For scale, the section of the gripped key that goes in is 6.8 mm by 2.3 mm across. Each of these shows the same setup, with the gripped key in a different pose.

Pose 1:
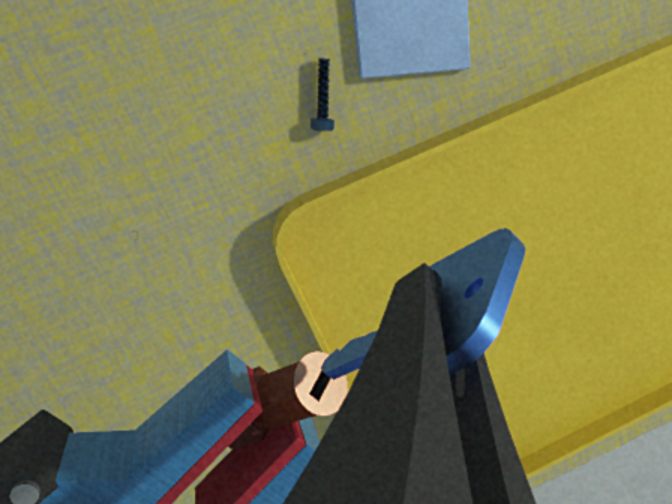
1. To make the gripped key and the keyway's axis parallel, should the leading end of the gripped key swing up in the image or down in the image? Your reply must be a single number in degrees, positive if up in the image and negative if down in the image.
4
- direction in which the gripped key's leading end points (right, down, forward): [-0.68, 0.33, 0.65]

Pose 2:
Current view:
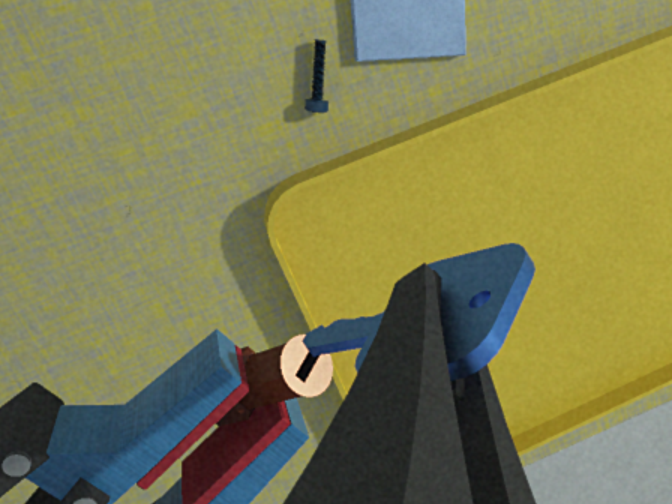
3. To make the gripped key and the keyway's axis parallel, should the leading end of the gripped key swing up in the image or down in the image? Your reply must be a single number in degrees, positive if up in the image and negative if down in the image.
-4
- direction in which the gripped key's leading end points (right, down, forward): [-0.78, 0.16, 0.61]

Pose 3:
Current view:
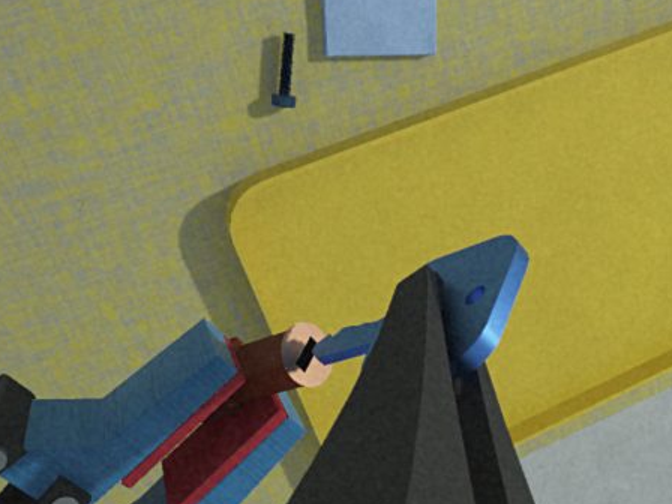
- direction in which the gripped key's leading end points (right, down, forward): [-0.73, 0.23, 0.65]

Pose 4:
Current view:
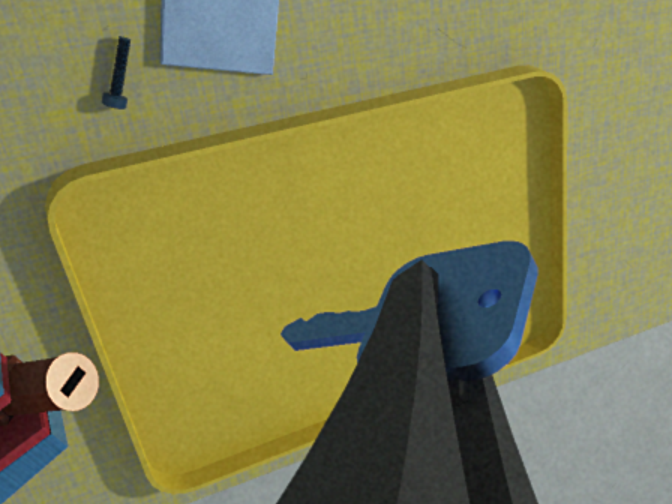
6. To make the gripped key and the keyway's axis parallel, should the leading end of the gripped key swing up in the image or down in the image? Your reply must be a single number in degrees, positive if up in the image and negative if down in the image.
0
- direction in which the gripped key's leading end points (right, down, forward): [-0.88, 0.13, 0.45]

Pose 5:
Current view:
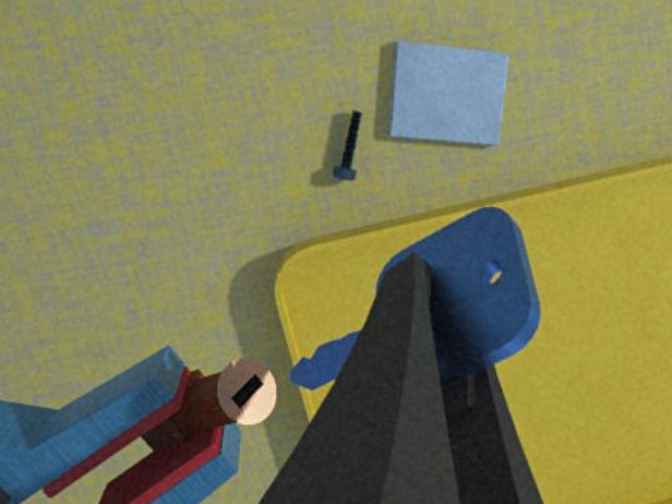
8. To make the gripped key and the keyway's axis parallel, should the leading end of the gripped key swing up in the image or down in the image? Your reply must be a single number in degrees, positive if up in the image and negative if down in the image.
10
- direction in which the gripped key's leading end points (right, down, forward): [-0.84, 0.42, 0.36]
